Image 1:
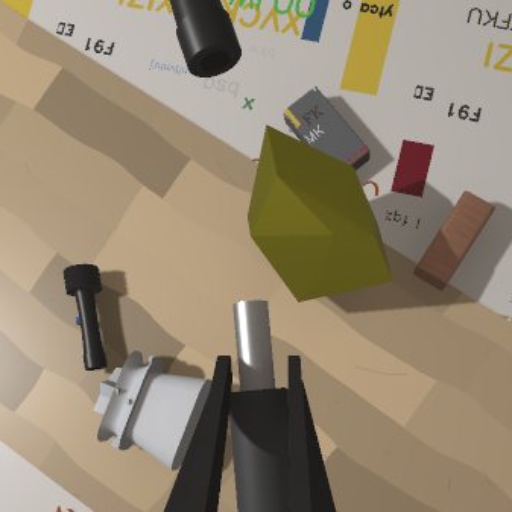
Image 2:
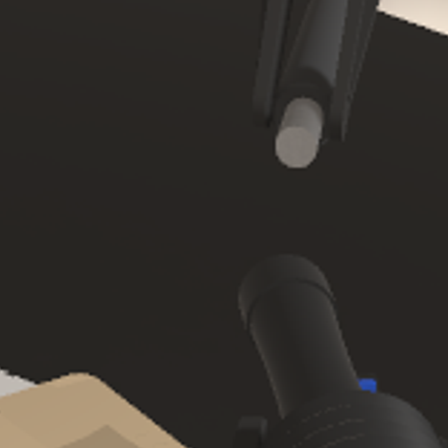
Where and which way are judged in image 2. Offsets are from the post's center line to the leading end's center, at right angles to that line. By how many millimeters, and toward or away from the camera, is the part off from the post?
2.8 mm away from the camera.

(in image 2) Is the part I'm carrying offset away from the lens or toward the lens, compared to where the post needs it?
It's offset away from the lens.

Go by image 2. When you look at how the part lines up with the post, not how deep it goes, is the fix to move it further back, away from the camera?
No

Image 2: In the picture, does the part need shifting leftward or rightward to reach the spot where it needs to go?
It needs shifting leftward.

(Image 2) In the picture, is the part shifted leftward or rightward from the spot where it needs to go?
It's shifted rightward.

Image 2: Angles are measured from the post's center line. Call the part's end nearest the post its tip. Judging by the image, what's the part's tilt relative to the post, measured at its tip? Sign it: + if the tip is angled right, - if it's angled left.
-13°

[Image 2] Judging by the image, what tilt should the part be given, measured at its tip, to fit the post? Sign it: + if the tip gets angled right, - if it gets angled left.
13°
